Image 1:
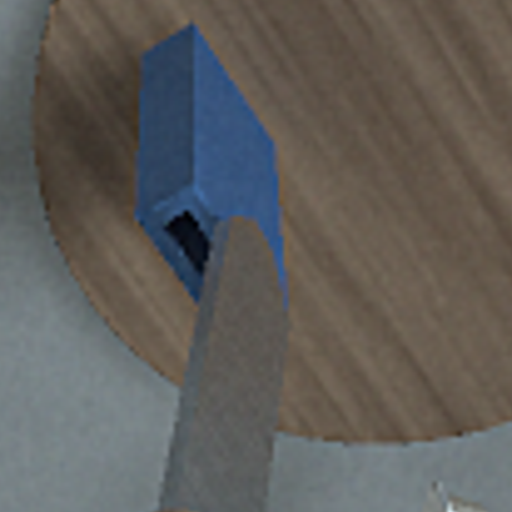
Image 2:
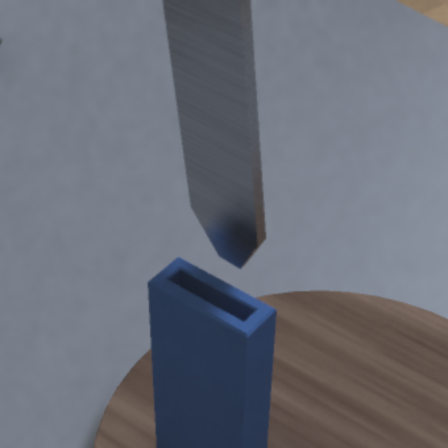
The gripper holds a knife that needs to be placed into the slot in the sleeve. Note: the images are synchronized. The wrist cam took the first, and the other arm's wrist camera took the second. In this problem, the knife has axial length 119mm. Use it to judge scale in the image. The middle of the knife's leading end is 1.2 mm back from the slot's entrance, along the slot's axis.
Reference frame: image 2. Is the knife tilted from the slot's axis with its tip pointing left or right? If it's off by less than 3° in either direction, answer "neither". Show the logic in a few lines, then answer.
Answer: Tip at [231, 261]
30 mm back along its center line: [214, 97]
If it were straight, that would be at [236, 88]
The difference has a component of 21.0 px left
At about 7.82 px/mm, that's 21.0 / 7.82 = 2.7 mm
Its tail end leans asin(2.7 / 30) = 5° that way, so its tip points right
Answer: Right

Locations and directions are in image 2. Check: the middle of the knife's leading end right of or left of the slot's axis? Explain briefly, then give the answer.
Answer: Tip at [231, 261], slot at [211, 293]
Gap along the axis ≈ 1.2 mm
Pushed straight in, it lands at [231, 267]
Its miss has a component of 19.8 px right
Scale that way ≈ 6.77 px/mm
Offset = 19.8 / 6.77 = 2.9 mm
Answer: Right

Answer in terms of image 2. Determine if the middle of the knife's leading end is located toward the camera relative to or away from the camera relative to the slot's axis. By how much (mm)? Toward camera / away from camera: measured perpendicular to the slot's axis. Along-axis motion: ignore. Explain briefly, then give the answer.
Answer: Image 2: tip at [231, 261], slot at [211, 293]
Image 1: tip at [259, 236], slot at [212, 270]
Let g be the gap along the axis, d the offset away from image 2's camera, and s the offset to the right in image 2
s ≈ 2.9 mm
In image 2 it looks 4.9 mm out along the axis: 0.72 g + 0.7 d - 0.01 s = 4.9
In image 1 it looks -3.3 mm out along the axis: 0.45 g - 0.83 d + 0.33 s = -3.3
Solving: g = 1.2 mm, d = 5.8 mm
Answer: 5.8 mm away

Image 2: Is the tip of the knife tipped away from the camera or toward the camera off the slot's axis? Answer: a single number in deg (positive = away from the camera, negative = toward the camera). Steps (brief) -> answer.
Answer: If it were straight, the knife would be seen about 47° from end-on
It's seen about 44° from end-on
Its tail end leans 47 - 44 = 3° toward the camera, so its tip points away from the camera
Answer: 3

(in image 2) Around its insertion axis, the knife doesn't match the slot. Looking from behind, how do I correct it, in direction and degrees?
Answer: Counter-clockwise by 5°

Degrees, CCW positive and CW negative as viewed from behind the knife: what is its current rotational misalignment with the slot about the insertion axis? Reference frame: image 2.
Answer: -5°
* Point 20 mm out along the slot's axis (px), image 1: [214, 365]
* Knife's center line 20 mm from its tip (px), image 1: [243, 334]
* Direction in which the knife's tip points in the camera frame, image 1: [0.15, -0.56, 0.81]
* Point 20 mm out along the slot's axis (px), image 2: [212, 185]
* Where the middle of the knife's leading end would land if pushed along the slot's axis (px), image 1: [259, 231]

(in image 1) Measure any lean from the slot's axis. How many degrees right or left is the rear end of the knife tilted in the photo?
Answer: 6° left.

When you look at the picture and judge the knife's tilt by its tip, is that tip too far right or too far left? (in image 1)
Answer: The tip is too far right.

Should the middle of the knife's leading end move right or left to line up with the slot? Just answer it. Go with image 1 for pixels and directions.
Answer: Left

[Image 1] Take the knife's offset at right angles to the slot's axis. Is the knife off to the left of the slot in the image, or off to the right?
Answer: It's off to the right.
